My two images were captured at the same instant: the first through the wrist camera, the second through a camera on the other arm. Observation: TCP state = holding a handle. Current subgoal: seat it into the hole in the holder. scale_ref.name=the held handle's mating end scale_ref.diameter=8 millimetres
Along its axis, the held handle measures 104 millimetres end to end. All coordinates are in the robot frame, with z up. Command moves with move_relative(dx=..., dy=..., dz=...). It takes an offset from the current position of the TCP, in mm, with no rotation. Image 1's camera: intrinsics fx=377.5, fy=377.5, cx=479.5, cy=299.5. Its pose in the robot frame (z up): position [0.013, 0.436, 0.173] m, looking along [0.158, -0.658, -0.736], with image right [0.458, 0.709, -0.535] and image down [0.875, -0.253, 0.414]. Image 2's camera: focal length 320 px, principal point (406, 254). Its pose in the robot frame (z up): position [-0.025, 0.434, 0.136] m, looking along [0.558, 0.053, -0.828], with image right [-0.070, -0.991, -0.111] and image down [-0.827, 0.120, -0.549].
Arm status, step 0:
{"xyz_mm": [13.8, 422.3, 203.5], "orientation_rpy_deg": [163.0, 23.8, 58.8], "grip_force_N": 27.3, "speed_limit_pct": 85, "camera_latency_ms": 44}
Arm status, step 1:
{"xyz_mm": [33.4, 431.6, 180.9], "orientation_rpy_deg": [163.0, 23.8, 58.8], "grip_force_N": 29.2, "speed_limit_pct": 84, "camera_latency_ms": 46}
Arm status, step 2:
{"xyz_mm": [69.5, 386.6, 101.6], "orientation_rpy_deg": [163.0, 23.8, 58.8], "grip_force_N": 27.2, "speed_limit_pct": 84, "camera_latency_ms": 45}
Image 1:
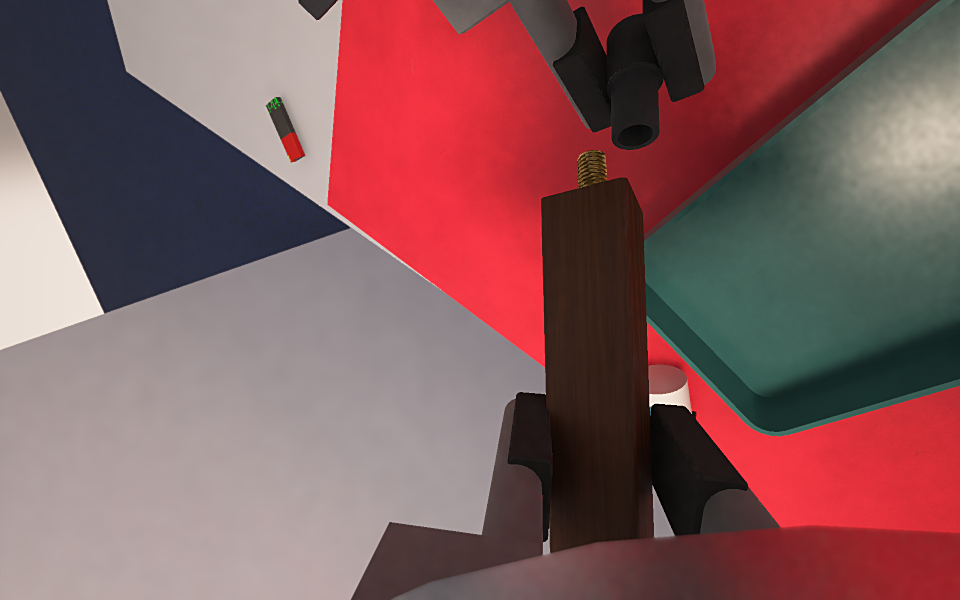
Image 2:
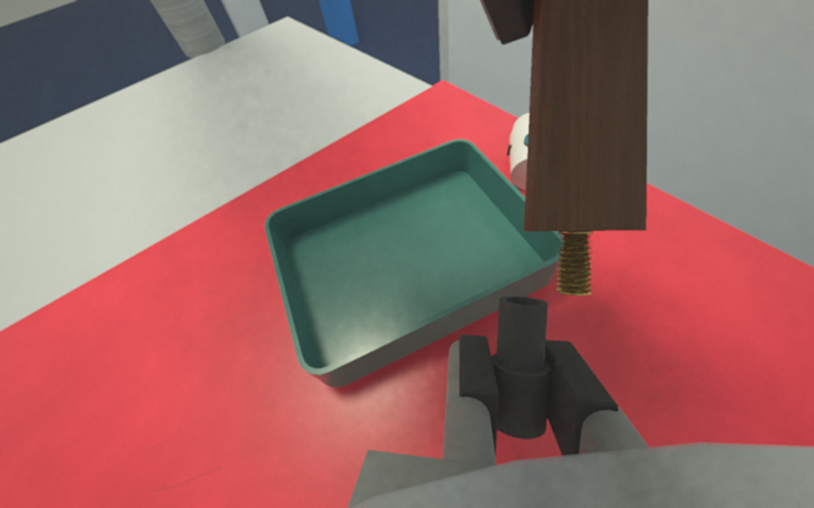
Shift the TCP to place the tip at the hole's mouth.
move_relative(dx=0.4, dy=11.9, dz=-2.5)

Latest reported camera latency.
45 ms

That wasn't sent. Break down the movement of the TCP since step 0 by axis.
[55.7, -35.7, -101.9]
